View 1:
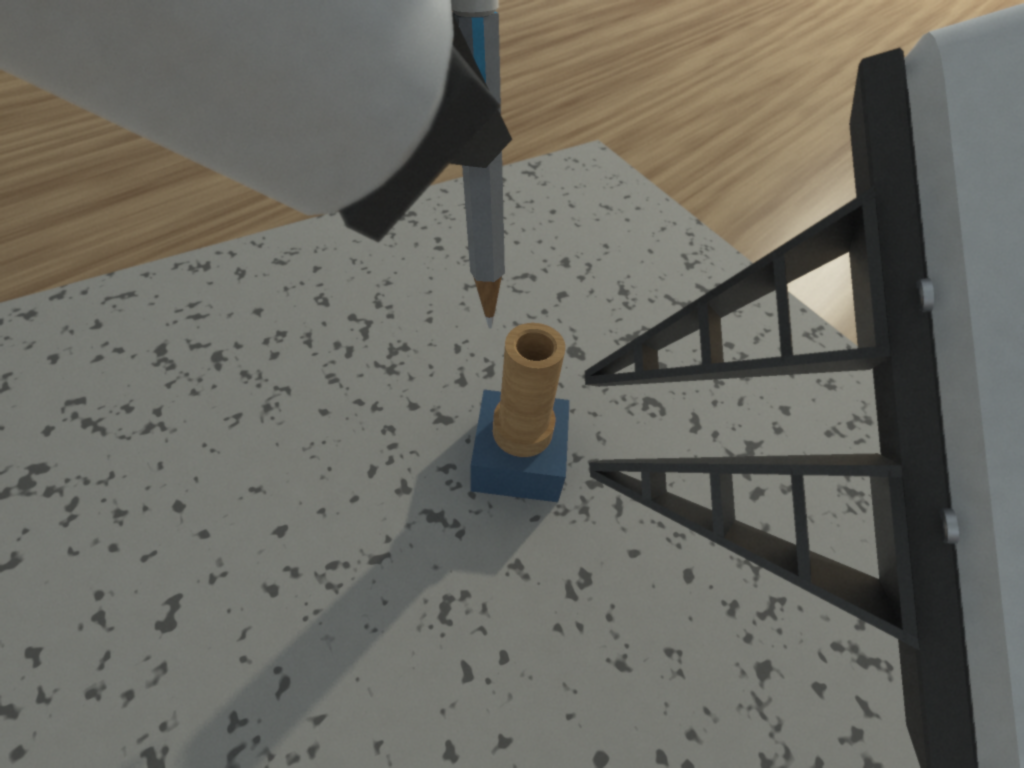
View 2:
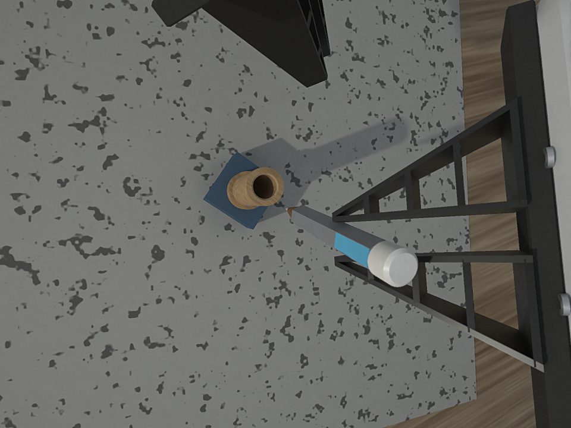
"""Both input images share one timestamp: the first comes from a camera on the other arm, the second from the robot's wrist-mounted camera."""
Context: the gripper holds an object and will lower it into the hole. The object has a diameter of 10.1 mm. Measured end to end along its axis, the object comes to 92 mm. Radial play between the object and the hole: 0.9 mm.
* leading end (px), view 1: [490, 327]
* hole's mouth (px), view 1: [535, 344]
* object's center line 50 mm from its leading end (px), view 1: [482, 170]
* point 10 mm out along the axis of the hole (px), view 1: [538, 322]
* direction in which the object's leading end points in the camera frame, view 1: [0.01, 0.71, 0.70]
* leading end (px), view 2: [286, 208]
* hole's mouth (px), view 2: [265, 186]
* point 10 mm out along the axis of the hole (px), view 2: [270, 185]
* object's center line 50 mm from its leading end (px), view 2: [330, 231]
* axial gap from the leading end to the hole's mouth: 0.17 cm
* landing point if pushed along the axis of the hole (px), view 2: [285, 208]
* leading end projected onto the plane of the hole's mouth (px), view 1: [490, 331]
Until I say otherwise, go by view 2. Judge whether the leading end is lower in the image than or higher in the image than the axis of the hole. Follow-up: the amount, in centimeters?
lower, 1.18 cm
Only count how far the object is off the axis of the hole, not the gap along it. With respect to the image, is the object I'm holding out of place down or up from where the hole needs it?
down
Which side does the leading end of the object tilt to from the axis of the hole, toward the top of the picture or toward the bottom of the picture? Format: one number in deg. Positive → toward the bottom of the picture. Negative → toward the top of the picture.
-9
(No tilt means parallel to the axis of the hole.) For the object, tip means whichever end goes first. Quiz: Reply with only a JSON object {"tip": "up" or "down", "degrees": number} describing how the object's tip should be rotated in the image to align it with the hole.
{"tip": "down", "degrees": 9}
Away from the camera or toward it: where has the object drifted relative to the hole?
Away from it
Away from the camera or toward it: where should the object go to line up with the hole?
Toward it
